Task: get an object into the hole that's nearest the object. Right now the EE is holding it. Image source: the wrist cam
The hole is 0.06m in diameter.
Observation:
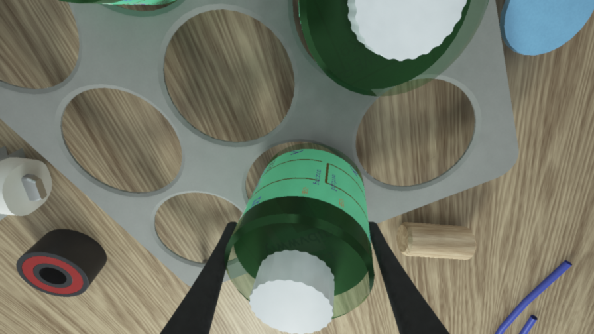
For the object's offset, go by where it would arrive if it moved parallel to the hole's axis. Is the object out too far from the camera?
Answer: No

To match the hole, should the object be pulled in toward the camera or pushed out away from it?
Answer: Pushed out

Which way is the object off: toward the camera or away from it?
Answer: Toward the camera, 4.3 mm.

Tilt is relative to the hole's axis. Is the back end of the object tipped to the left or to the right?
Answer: left

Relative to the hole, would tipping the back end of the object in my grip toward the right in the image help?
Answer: Yes

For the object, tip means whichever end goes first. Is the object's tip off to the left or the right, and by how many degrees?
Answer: The right, 8°

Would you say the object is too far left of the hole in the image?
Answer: No

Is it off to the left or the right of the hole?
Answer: right

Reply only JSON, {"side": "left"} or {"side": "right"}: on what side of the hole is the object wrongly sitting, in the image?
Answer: {"side": "right"}
